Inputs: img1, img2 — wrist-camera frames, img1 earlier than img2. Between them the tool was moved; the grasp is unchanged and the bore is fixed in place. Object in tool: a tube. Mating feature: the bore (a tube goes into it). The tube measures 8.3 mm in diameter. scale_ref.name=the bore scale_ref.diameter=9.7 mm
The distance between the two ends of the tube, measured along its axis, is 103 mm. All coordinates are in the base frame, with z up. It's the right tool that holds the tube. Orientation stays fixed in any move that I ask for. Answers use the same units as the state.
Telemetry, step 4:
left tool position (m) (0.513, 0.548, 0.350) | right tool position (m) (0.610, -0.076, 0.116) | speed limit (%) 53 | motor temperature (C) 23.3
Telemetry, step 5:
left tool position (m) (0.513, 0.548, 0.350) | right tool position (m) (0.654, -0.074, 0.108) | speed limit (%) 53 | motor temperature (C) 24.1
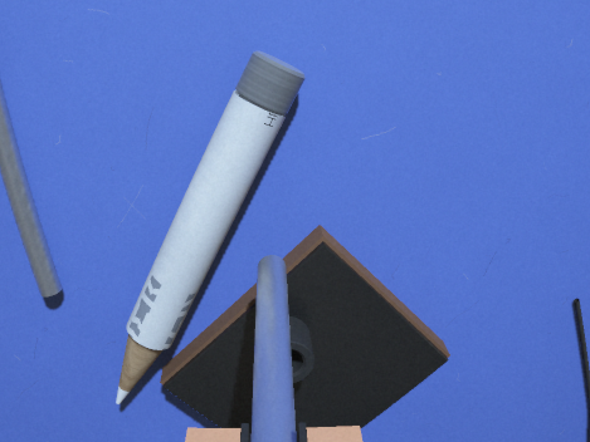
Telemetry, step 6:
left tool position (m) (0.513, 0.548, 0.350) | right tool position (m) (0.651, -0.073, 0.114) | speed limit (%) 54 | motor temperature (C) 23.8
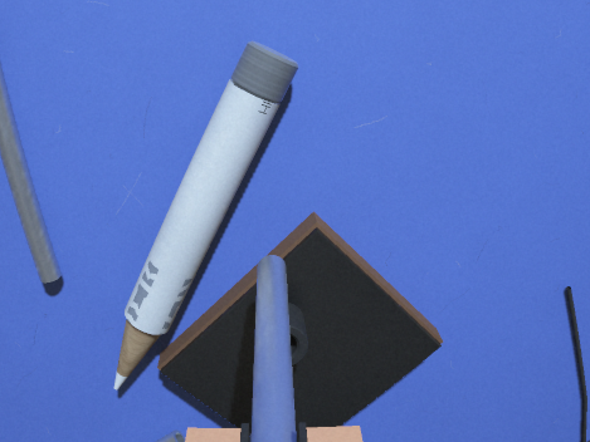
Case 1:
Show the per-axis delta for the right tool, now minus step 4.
(0.041, 0.003, -0.002)

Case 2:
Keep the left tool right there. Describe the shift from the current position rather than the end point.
(0.000, 0.000, 0.000)
